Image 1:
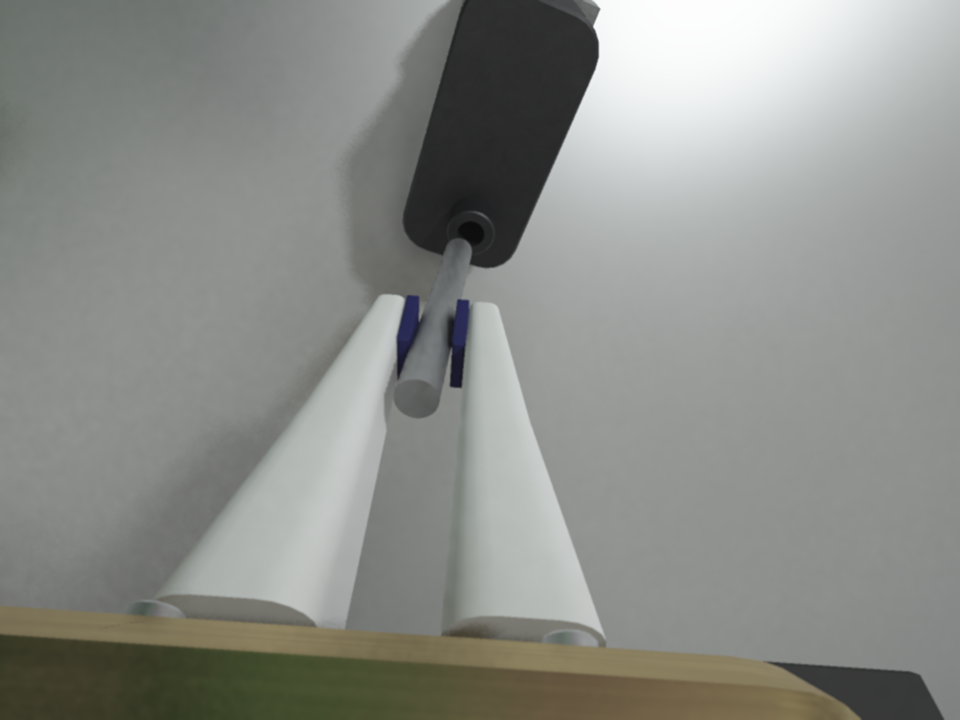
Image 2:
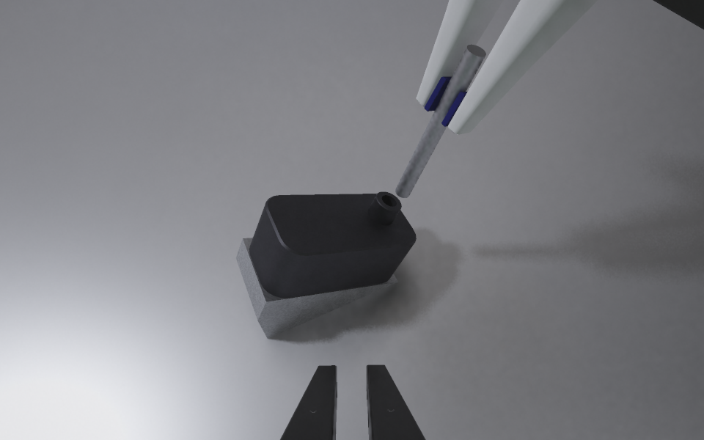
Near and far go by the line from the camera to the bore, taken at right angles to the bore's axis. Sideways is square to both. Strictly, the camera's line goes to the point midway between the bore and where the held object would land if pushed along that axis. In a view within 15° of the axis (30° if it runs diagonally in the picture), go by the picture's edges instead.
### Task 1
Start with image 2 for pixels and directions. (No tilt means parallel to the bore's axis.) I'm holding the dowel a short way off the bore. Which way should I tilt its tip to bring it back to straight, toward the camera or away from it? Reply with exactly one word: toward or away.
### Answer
toward

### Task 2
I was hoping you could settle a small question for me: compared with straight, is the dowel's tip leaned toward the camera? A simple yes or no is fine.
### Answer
No

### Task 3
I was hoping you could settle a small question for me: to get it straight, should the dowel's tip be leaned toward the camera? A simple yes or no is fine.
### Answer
Yes

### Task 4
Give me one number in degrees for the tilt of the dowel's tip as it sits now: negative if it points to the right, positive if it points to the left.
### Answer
-2.9°

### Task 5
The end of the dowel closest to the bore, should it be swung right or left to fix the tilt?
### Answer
It should be swung left.

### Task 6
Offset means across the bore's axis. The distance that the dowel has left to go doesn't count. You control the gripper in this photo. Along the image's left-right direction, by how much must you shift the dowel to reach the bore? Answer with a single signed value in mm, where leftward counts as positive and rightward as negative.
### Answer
+3 mm
